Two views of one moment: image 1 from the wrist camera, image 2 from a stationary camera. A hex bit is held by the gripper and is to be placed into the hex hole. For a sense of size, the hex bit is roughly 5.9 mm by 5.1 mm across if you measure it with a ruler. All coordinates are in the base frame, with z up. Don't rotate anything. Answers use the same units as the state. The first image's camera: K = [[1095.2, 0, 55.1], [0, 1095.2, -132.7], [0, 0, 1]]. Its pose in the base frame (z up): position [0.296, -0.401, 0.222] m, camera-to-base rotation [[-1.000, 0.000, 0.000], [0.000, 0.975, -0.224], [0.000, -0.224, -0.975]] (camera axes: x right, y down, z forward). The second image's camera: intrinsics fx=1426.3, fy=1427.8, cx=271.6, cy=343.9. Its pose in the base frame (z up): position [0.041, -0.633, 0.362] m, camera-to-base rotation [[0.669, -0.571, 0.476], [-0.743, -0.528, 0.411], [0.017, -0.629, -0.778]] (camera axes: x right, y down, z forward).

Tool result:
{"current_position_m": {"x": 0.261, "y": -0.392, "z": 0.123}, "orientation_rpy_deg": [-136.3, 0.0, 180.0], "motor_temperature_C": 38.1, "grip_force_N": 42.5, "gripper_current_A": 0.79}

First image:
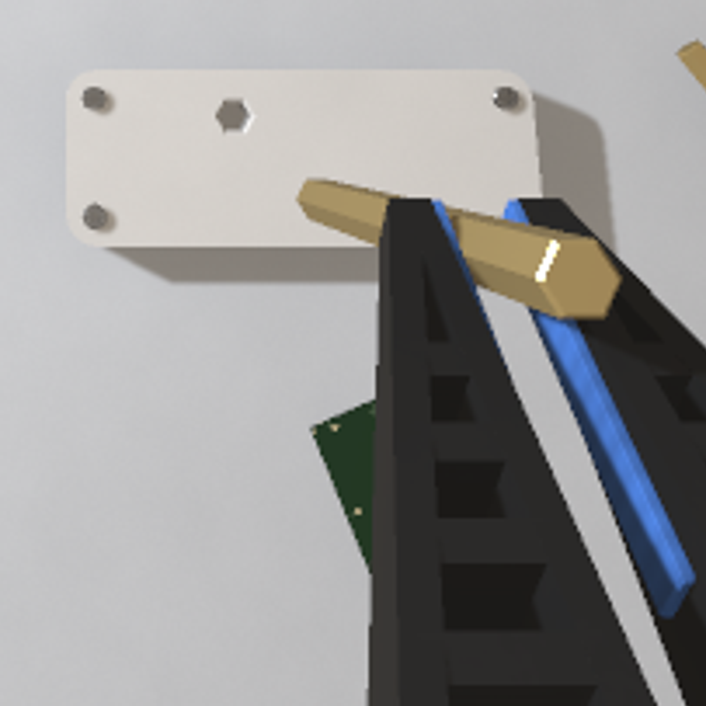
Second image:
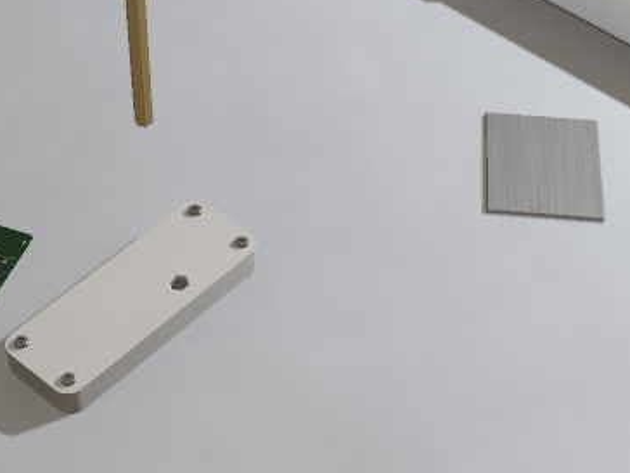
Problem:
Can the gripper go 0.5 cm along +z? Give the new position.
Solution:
{"x": 0.261, "y": -0.392, "z": 0.128}
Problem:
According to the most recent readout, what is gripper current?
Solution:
0.79 A
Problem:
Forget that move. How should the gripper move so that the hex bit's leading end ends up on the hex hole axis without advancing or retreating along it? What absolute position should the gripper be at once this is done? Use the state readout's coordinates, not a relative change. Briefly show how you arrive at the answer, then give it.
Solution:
Now at {"x": 0.261, "y": -0.392, "z": 0.123}
Move by {"x": 0.000, "y": -0.011, "z": 0.000}
x: 0.261 + 0.000 = 0.261
y: -0.392 - 0.011 = -0.403
z: 0.123 + 0.000 = 0.123
Answer: {"x": 0.261, "y": -0.403, "z": 0.123}
